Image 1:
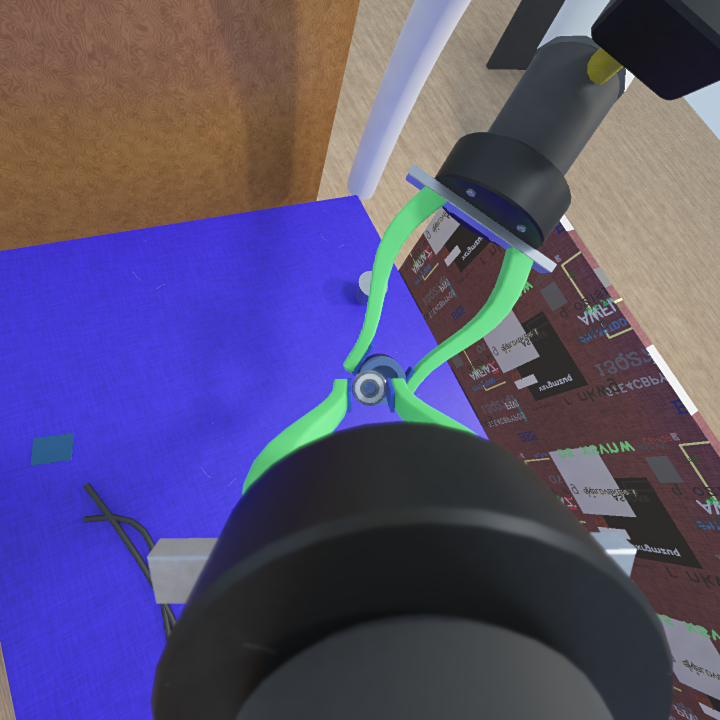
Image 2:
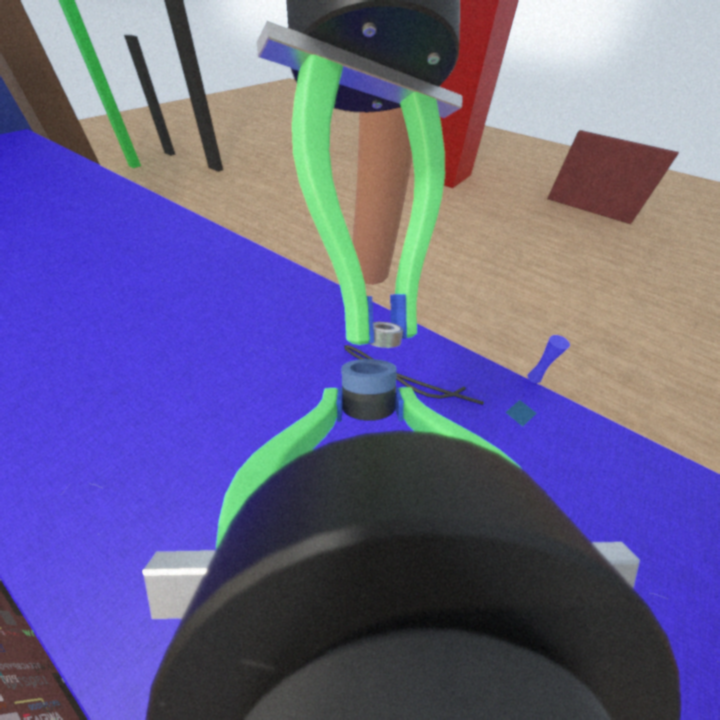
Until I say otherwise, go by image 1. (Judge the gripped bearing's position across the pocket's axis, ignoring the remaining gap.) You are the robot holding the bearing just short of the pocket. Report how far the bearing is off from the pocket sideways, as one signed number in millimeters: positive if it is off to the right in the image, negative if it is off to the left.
-9 mm

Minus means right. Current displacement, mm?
9 mm

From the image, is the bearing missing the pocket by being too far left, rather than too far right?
Yes

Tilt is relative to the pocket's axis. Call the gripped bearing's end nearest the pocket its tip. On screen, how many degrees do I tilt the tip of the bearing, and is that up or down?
6°, up
